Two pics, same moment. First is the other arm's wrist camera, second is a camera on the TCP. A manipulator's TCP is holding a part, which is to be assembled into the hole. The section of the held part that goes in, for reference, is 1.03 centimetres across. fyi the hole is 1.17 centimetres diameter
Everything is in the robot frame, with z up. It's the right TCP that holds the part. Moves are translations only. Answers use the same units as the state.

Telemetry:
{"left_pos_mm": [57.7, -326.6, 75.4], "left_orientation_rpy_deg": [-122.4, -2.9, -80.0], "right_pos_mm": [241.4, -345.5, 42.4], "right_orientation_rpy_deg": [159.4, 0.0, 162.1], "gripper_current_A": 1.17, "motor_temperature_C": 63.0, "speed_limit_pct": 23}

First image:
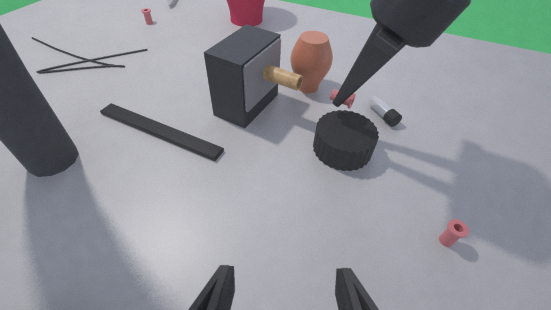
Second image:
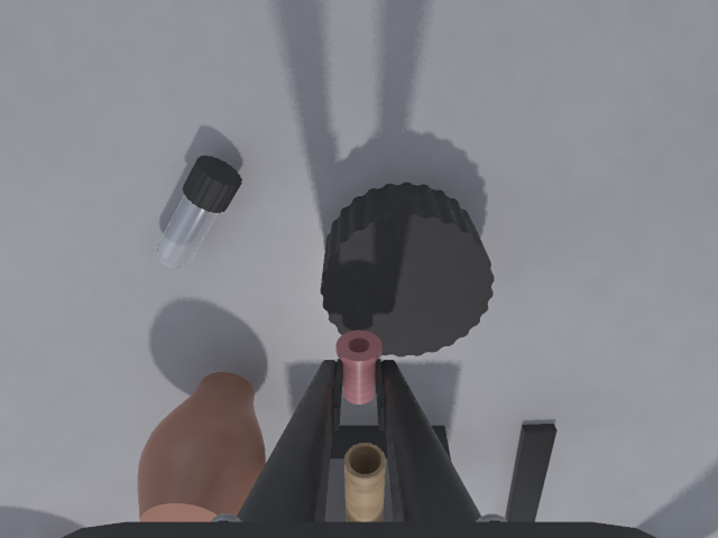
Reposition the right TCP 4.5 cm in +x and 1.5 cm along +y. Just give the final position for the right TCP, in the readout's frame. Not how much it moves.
[286.4, -330.5, 42.4]
